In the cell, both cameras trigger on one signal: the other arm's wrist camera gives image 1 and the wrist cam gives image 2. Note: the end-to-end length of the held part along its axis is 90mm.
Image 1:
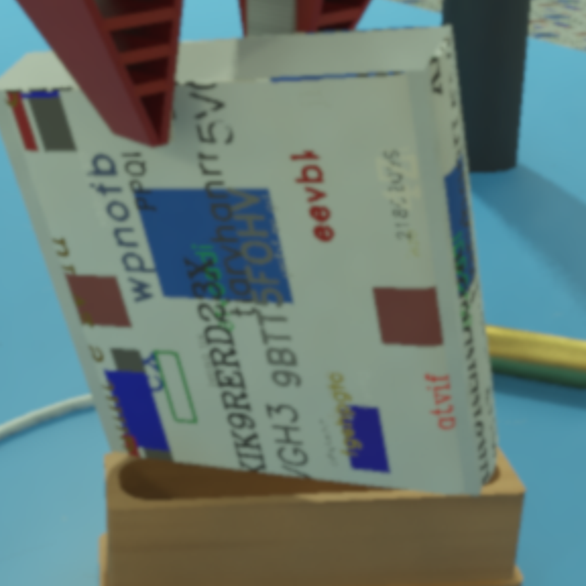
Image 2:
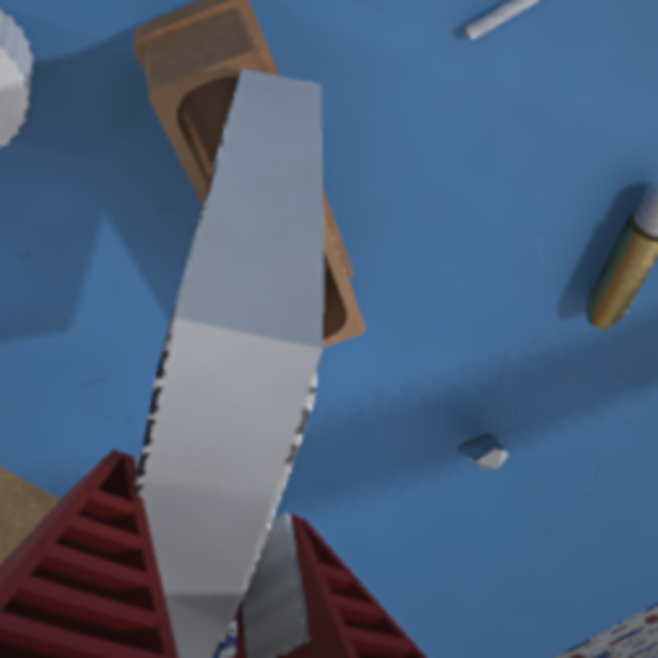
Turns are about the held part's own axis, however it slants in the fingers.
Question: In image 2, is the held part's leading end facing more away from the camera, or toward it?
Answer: away
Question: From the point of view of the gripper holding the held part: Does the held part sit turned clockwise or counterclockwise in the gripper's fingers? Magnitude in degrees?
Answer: 27 degrees counterclockwise
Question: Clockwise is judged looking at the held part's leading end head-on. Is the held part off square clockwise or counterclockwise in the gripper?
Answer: clockwise
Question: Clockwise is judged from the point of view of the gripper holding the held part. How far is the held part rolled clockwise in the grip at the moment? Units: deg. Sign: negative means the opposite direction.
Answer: -27
